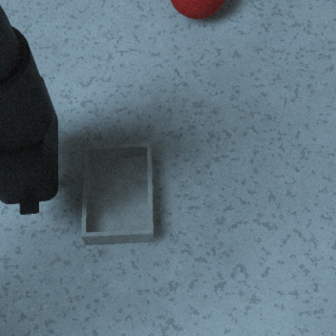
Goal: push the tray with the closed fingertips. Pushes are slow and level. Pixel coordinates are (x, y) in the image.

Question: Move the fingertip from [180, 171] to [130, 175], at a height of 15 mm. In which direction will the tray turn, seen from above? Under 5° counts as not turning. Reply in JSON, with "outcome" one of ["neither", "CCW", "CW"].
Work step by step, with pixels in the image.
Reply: In the image, it goes mostly left.
The center of mass is at [119, 194].
The push's line passes above the center of mass.
Pushing left, above the center of mass, turns it counterclockwise.
Answer: {"outcome": "CCW"}
